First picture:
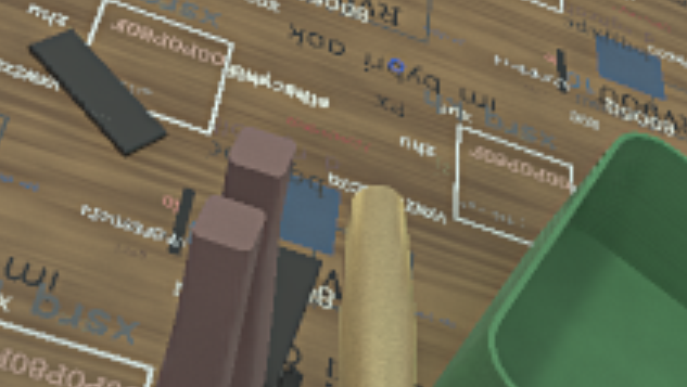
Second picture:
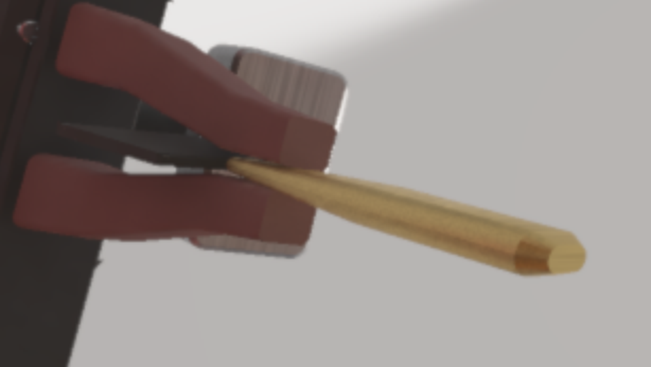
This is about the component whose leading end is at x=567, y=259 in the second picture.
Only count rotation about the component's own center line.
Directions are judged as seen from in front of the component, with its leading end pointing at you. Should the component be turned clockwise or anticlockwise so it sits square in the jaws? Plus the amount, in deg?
Clockwise, 7°
